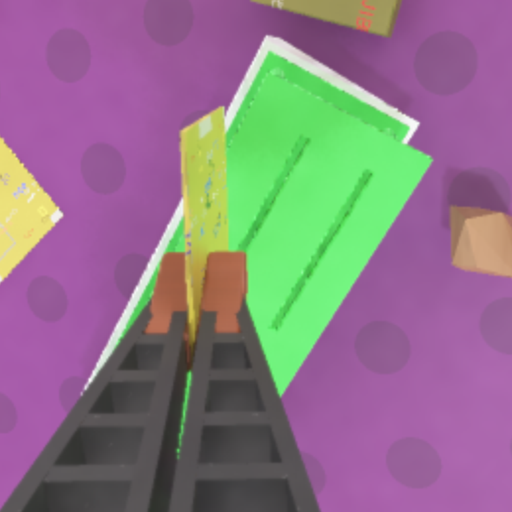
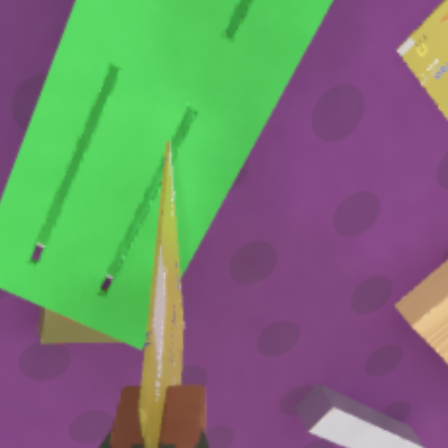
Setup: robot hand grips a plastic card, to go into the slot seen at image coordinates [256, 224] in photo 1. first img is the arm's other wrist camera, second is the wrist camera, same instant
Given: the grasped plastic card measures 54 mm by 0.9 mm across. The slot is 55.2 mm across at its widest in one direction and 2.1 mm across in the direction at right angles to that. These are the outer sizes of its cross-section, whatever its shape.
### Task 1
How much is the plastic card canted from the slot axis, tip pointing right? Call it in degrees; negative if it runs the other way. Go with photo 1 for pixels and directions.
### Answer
2

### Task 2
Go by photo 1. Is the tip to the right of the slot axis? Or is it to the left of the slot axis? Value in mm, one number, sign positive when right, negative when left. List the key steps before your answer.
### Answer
Tip at x=225, y=208, slot at x=256, y=224
Gap along the axis ≈ 5.2 mm
Pushed straight in, it lands at x=227, y=201
Its miss has a component of 32.0 px left
Scale that way ≈ 3.61 px/mm
Offset = 32.0 / 3.61 = 8.9 mm
Answer: -8.9

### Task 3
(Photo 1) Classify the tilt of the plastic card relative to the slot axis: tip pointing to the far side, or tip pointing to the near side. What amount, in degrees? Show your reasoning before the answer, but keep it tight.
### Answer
If it were straight, the plastic card would be seen about 20° from end-on
It's seen about 11° from end-on
Its tail end leans 20 - 11 = 9° to the near side, so its tip points to the far side
Answer: far side, 9°

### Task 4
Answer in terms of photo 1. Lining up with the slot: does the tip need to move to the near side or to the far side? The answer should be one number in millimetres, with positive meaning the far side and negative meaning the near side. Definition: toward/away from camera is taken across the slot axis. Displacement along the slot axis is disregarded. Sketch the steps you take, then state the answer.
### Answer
Photo 1: tip at x=225, y=208, slot at x=256, y=224
Photo 2: tip at x=175, y=241, slot at x=143, y=209
Let g be the gap along the axis, d the offset away from photo 1's camera, and s the offset to the right in photo 1
s ≈ -8.9 mm
In photo 1 it looks -3.8 mm out along the axis: 0.36 g + 0.93 d + 0.05 s = -3.8
In photo 2 it looks 5.6 mm out along the axis: 0.37 g - 0.92 d + 0.16 s = 5.6
Solving: g = 5.1 mm, d = -5.6 mm
Answer: 5.6

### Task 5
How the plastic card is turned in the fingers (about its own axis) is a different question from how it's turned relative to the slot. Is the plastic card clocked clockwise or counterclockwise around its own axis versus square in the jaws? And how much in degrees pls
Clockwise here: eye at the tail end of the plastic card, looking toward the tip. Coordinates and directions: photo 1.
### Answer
0°

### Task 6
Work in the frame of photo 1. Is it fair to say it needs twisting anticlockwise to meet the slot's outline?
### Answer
No
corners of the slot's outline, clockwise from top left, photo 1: x=301, y=137, x=308, y=141, x=216, y=302, x=210, y=299
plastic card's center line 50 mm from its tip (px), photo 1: x=209, y=251
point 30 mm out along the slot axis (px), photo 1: x=254, y=269
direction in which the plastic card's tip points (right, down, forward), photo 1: [0.02, -0.23, 0.97]
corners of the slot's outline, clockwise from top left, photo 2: x=187, y=108, x=195, y=113, x=105, y=295, x=98, y=292
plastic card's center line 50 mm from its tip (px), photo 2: x=166, y=376
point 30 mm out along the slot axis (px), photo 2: x=131, y=258
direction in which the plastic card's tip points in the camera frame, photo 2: [0.00, -0.69, 0.72]
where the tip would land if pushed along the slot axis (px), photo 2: x=176, y=233

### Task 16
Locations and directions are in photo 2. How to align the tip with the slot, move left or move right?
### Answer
left
